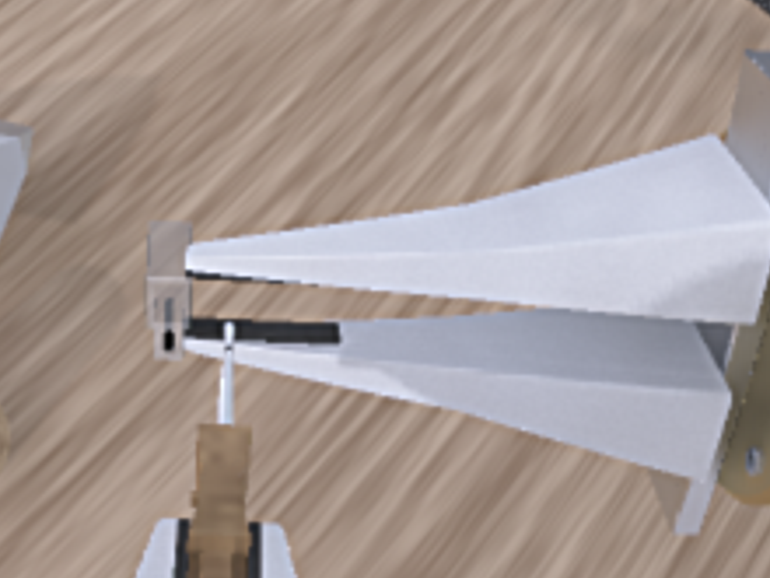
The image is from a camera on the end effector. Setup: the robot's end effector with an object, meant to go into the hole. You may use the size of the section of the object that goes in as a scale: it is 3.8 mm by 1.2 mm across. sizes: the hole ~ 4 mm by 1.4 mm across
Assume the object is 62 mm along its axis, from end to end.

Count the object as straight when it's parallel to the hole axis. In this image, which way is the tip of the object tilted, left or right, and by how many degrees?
Right, 4 degrees
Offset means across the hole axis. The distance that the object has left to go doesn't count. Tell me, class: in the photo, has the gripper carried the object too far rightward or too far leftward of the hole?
It has carried it too far rightward.
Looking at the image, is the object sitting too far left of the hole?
No
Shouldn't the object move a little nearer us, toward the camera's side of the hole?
No
